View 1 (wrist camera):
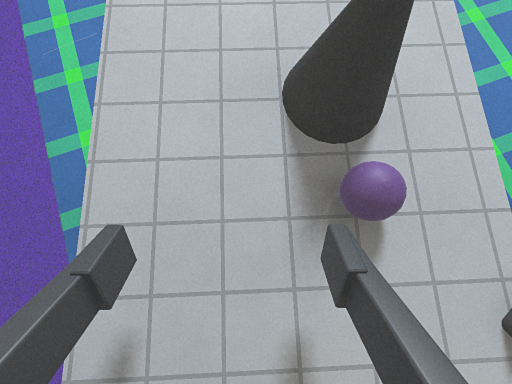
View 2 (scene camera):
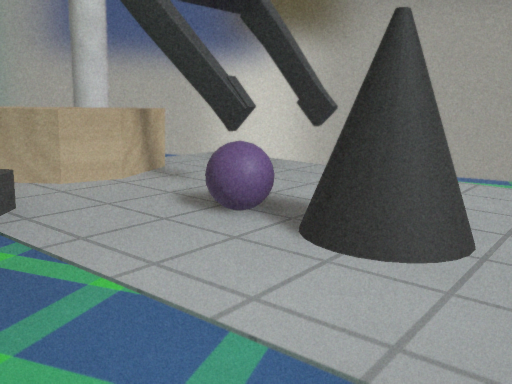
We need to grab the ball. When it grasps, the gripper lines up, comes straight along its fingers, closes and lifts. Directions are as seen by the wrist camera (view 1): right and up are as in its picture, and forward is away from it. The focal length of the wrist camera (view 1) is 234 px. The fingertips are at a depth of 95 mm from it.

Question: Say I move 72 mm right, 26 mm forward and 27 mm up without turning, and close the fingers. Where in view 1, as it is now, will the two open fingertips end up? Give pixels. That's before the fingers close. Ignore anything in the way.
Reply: [297, 179] and [447, 179]

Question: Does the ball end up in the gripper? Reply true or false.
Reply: true

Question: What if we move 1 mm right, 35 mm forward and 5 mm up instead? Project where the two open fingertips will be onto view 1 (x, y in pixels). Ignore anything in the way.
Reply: [165, 220] and [306, 219]

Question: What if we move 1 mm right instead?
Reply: [134, 243] and [327, 242]
